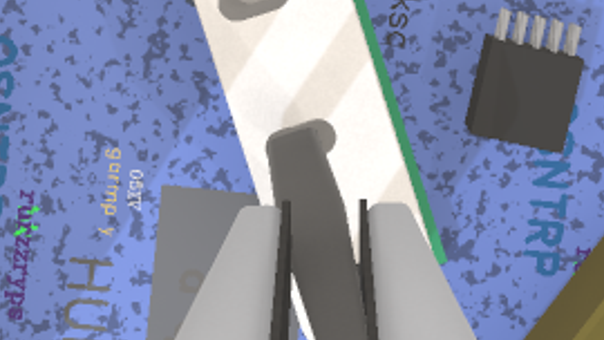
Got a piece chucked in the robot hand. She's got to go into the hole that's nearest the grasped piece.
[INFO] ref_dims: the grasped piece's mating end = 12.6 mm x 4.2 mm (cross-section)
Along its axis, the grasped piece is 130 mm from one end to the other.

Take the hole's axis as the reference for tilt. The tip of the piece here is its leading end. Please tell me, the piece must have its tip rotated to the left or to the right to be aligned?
To the right.
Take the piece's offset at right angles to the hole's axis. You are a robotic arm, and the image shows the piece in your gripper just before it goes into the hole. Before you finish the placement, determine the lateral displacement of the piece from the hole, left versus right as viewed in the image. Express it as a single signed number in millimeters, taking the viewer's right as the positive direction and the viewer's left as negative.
-2 mm
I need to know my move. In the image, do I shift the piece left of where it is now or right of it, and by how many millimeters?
Right of it, 2 mm
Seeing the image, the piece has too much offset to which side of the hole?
The left
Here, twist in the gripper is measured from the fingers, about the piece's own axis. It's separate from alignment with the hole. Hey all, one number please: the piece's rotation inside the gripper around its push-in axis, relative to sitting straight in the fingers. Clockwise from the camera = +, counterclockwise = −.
-15°
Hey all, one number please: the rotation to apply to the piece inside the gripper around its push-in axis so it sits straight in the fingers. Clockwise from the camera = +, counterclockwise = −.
15°
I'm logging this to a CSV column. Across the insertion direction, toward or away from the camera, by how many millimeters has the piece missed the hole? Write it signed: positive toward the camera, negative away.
1
